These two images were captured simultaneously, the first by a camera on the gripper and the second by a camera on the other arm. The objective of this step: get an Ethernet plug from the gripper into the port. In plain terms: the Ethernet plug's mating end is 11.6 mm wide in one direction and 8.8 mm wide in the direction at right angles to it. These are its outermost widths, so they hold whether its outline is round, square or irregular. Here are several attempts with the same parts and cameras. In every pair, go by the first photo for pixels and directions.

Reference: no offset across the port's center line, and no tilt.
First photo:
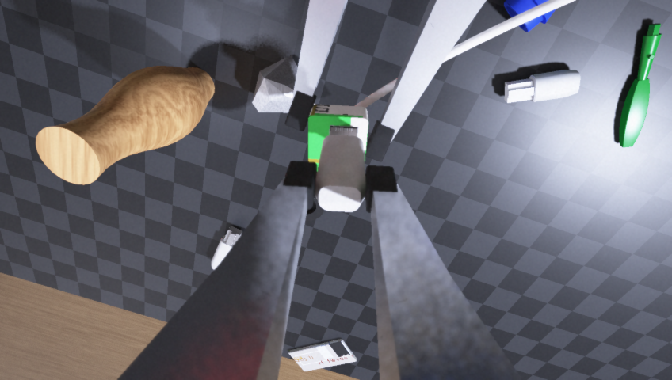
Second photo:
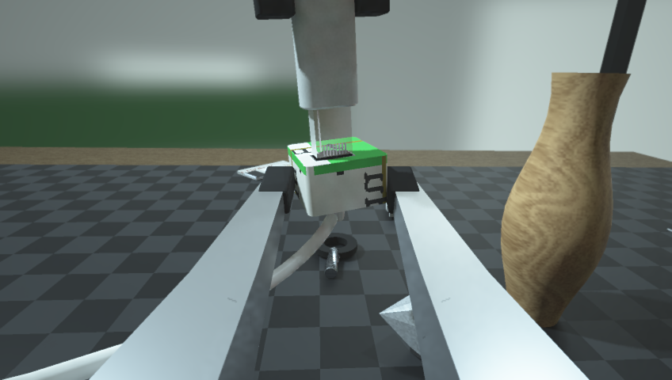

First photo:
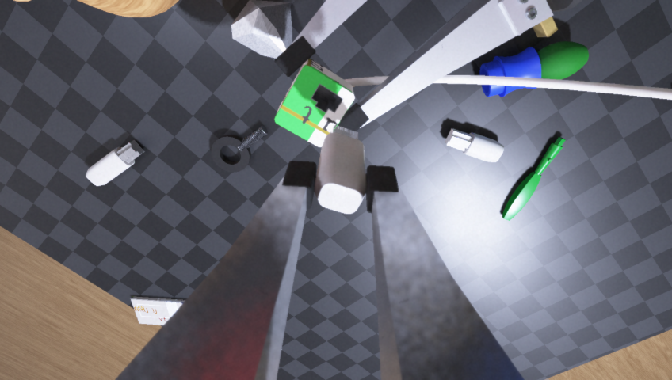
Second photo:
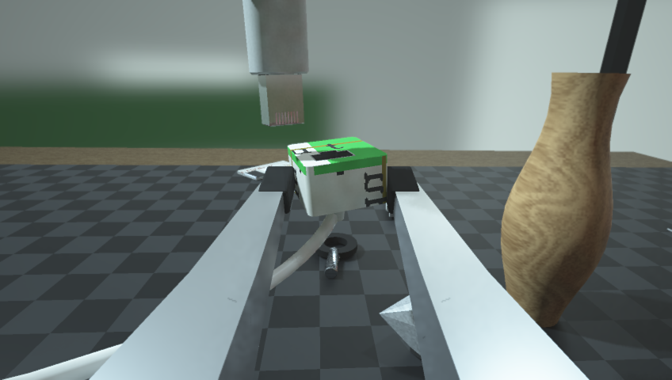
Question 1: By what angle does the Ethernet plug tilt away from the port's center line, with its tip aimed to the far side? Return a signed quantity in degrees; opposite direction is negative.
0
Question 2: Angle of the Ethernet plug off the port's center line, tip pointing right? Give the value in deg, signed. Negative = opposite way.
3
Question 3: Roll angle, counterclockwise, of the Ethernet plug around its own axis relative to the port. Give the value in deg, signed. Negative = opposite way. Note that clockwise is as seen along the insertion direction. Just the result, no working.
14
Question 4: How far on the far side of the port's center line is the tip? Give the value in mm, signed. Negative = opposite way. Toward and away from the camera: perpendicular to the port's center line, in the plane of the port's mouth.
13.7

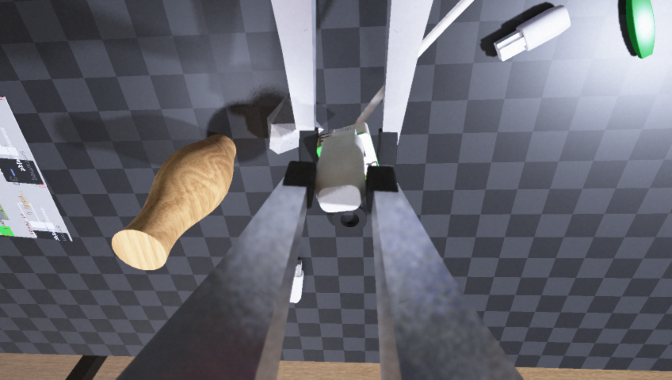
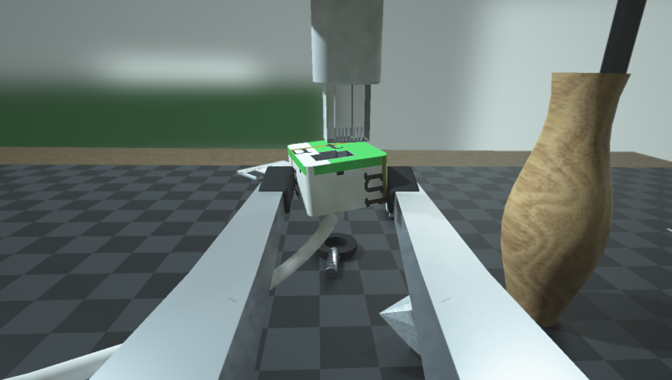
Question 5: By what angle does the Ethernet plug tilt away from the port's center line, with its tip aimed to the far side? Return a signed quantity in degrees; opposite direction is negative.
0
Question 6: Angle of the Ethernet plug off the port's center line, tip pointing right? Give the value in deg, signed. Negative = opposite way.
3
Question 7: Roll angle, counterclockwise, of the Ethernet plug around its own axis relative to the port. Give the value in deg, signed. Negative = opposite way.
-9
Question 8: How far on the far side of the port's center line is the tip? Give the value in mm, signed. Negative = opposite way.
-13.4

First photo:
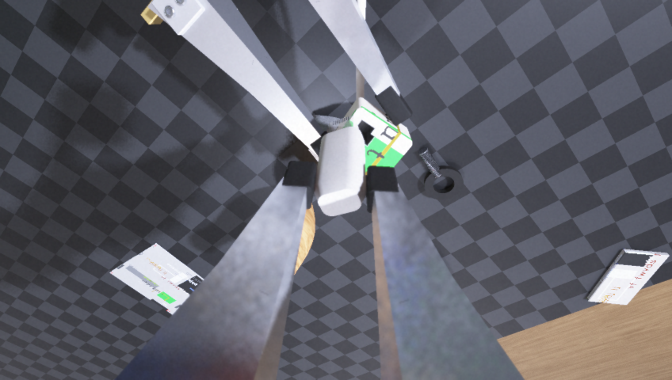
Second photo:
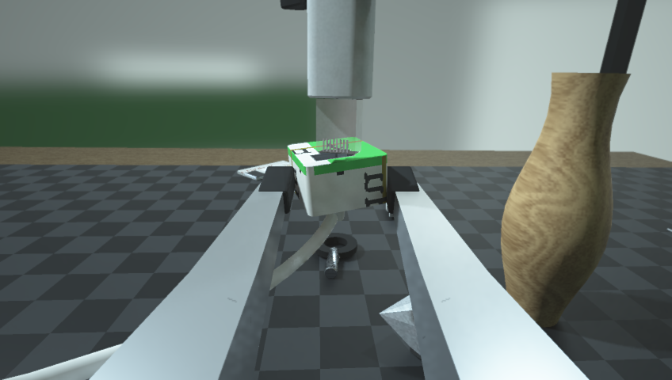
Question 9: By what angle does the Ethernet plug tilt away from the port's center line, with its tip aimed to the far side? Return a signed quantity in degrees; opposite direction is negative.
-7
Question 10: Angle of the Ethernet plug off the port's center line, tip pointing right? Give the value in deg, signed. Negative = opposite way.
0
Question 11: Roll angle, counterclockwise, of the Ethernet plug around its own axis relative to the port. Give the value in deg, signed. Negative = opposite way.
-37
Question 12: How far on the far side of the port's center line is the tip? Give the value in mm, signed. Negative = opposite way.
-6.1

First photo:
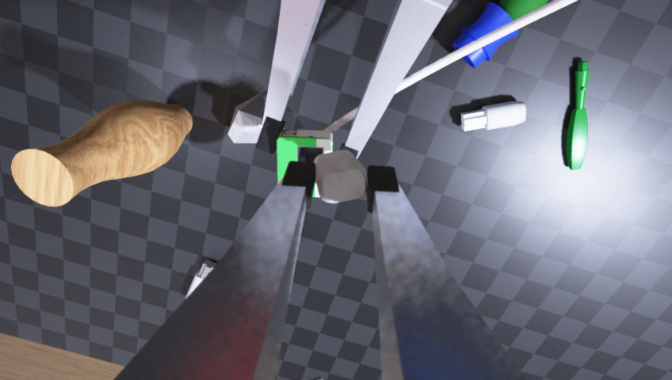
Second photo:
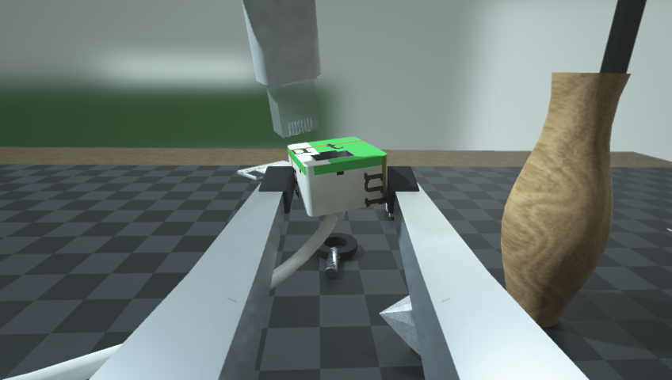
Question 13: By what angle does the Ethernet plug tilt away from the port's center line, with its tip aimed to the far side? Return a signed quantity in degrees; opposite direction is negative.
10
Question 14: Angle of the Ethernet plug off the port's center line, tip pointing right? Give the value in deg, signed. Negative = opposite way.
-3
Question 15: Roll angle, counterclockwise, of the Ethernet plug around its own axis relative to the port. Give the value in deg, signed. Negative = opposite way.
13
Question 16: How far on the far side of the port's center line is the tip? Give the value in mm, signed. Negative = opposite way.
-1.4

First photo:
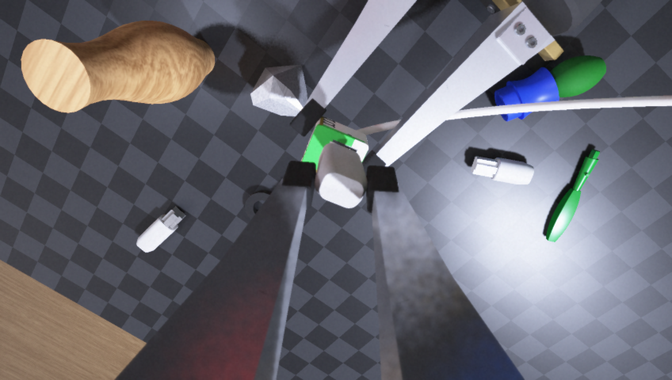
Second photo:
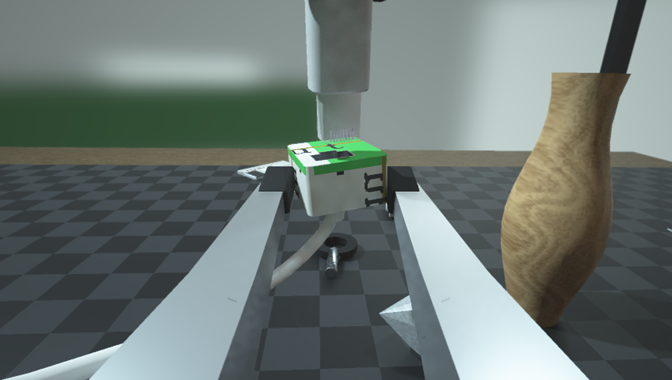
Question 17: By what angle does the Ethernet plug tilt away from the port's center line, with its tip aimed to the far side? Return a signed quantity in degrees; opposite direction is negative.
7
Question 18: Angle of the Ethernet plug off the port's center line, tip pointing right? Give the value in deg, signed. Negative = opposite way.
-1
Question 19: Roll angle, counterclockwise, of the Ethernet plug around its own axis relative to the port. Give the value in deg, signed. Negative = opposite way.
0
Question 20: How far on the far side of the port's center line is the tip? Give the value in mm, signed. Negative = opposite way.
-1.7
